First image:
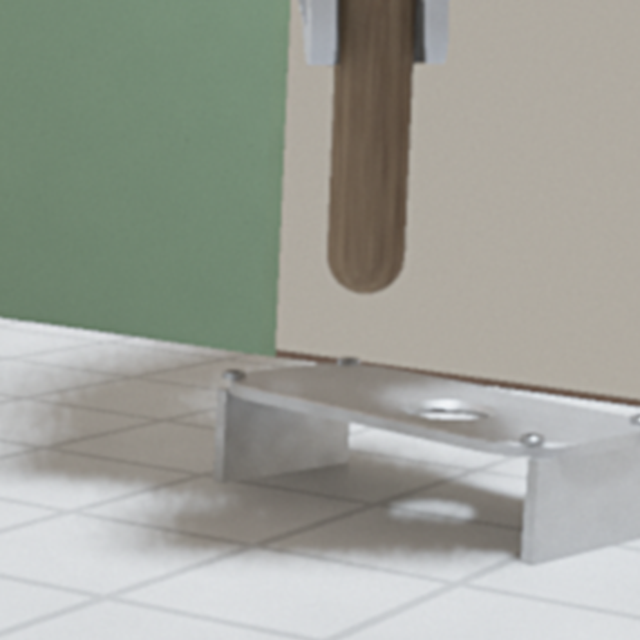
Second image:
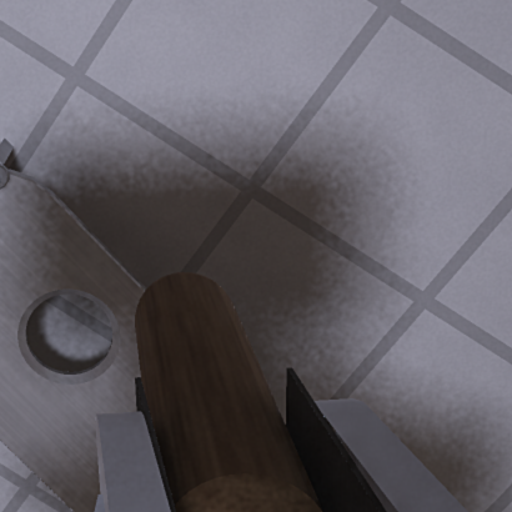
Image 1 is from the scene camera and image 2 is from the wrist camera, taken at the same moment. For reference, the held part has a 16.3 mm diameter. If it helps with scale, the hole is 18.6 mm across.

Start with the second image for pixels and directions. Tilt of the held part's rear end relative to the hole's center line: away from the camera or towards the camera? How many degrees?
away, 1 deg

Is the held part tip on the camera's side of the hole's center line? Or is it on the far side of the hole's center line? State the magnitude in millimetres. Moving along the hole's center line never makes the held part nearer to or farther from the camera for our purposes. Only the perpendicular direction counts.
camera's side, 16.6 mm

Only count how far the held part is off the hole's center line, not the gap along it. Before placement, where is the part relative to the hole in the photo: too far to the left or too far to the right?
It's too far to the right.

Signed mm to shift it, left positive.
21.4 mm
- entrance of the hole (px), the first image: [449, 409]
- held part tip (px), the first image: [364, 293]
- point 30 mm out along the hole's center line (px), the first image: [456, 273]
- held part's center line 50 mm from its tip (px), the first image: [374, 51]
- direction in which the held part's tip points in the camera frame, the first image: [-0.05, 0.99, 0.09]
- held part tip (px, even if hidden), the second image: [180, 303]
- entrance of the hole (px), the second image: [68, 337]
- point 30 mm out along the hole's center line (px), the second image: [62, 402]
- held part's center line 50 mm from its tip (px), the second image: [222, 460]
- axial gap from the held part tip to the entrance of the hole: 27.0 mm
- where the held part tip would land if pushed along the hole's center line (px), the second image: [168, 257]
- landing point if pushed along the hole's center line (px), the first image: [358, 421]
